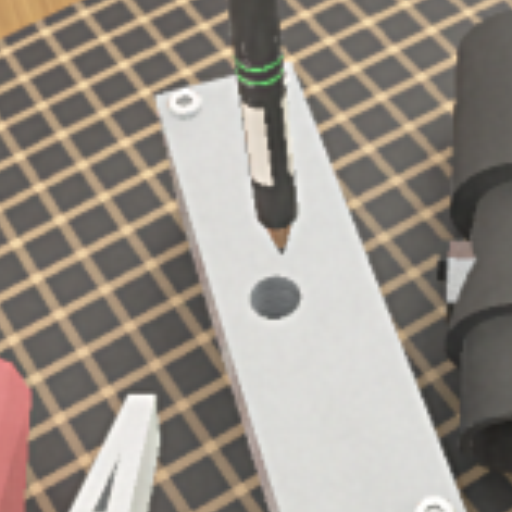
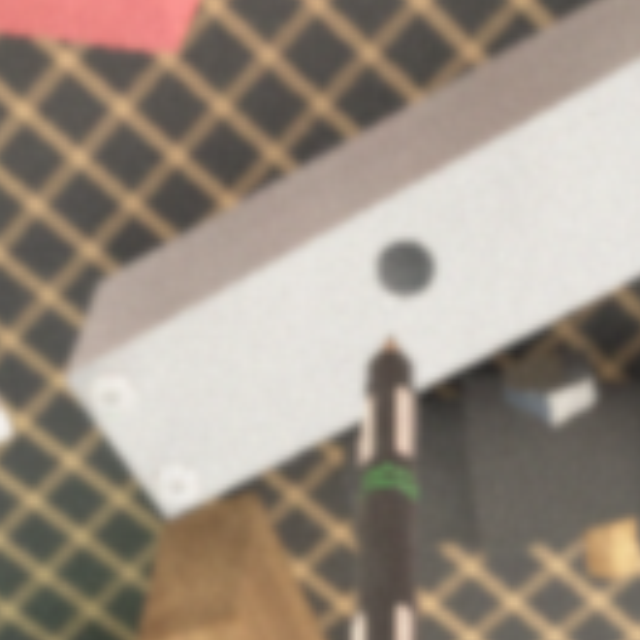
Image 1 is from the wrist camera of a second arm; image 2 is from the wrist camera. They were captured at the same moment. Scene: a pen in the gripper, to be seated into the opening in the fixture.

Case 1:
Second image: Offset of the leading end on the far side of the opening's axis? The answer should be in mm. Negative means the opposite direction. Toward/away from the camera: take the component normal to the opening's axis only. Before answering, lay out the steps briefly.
The second image: leading end at (390, 337), opening at (405, 268)
The first image: leading end at (281, 253), opening at (275, 297)
Let g be the gap along the axis, d the offset away from the second image's camera, and s the offset to the right in the second image
s ≈ -2.1 mm
In the second image it looks 9.9 mm out along the axis: 0.38 g + 0.92 d + 0.01 s = 9.9
In the first image it looks 7.5 mm out along the axis: 0.55 g - 0.31 d + 0.77 s = 7.5
Solving: g = 18.4 mm, d = 3.2 mm
Final answer: +3.2

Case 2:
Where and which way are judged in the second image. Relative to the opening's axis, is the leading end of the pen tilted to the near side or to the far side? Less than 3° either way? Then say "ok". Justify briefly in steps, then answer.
If it were straight, the pen would be seen about 25° from end-on
It's seen about 25° from end-on
Its back end leans 25 - 25 = 0°
Final answer: ok
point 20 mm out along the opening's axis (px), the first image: (266, 234)
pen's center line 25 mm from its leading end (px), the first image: (270, 161)
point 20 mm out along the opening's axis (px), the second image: (405, 322)
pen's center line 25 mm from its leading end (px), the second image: (389, 414)
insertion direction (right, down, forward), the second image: [0.00, -0.54, 0.84]
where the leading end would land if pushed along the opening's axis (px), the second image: (391, 288)
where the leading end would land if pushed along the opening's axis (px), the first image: (289, 309)
